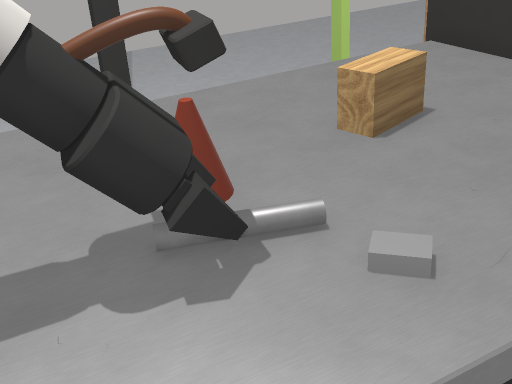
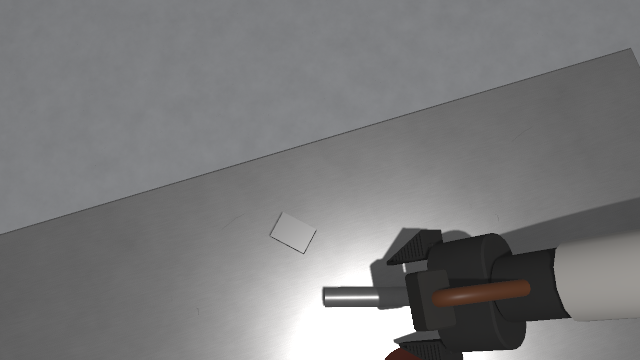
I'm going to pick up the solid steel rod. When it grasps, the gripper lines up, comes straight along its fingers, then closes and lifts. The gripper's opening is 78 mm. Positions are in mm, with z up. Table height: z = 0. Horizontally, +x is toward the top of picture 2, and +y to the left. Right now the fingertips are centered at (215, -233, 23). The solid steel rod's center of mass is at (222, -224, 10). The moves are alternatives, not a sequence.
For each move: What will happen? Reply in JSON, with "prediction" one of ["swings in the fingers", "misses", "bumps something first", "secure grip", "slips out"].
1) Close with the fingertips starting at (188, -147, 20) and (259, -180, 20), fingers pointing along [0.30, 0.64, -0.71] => {"prediction": "slips out"}
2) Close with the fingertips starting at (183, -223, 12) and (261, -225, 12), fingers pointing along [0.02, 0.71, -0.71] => {"prediction": "secure grip"}
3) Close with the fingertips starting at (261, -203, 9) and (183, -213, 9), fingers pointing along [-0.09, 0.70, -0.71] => {"prediction": "secure grip"}
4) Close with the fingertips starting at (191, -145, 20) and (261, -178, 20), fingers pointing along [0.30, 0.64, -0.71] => {"prediction": "slips out"}
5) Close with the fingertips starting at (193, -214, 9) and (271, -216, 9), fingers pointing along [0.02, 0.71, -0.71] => {"prediction": "secure grip"}
